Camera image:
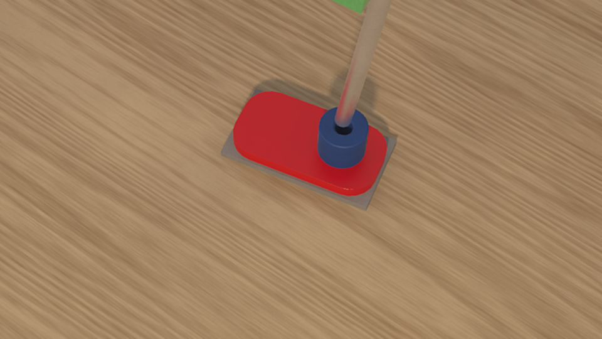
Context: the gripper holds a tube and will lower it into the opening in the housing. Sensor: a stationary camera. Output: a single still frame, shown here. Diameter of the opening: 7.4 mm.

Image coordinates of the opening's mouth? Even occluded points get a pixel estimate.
(343, 126)

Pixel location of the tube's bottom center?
(343, 119)

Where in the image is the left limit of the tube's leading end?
(334, 118)

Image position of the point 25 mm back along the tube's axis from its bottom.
(352, 90)

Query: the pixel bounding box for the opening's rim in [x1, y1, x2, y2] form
[334, 118, 353, 134]

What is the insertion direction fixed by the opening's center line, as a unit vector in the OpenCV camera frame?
[-0.02, 0.52, 0.86]

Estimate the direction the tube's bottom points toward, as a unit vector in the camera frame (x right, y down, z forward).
[-0.09, 0.37, 0.92]

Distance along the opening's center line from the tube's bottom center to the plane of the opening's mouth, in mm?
6.7 mm

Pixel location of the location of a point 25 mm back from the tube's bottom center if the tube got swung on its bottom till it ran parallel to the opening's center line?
(347, 80)

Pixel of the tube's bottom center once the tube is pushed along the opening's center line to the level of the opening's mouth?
(341, 129)

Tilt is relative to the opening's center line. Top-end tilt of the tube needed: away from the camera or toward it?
The top end needs tilting 9° away from the camera.

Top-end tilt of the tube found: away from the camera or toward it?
The top end is tilted 9° toward the camera.

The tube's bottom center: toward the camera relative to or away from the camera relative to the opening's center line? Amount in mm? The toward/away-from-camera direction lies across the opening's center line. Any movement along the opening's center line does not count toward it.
1.3 mm toward

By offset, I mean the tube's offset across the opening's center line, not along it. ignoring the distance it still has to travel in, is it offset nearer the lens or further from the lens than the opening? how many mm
nearer the lens, 1.3 mm

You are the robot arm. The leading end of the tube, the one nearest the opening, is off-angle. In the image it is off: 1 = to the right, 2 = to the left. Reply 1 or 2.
2
